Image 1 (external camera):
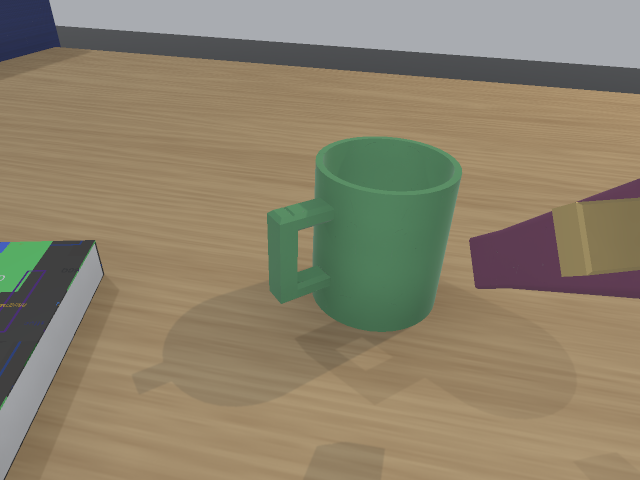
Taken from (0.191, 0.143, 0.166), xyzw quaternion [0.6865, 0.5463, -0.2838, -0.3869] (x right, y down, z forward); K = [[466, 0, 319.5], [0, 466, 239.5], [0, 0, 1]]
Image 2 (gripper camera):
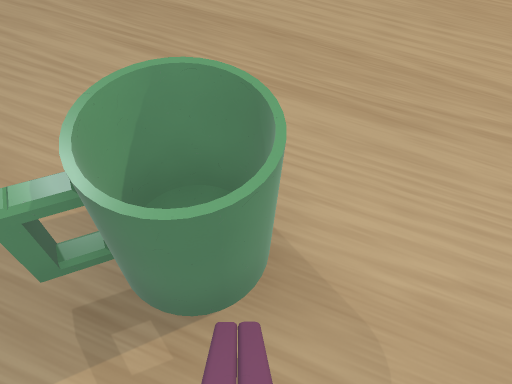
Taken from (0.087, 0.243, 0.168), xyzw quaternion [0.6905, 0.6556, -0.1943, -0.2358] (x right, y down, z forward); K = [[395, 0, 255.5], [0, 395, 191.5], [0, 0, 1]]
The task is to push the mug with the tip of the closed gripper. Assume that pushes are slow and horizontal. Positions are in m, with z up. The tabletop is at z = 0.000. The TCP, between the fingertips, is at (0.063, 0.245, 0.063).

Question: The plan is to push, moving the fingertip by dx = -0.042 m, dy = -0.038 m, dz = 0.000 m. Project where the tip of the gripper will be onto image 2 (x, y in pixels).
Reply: (108, 218)

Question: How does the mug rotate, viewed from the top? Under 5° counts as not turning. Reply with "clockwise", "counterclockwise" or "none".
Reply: clockwise

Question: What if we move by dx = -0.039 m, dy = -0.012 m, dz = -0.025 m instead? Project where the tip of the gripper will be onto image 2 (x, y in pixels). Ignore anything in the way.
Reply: (198, 261)

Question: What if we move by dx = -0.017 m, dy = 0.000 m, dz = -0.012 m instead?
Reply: (235, 307)

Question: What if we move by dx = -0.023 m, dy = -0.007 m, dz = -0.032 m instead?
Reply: (215, 311)

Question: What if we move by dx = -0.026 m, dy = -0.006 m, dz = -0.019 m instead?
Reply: (216, 289)
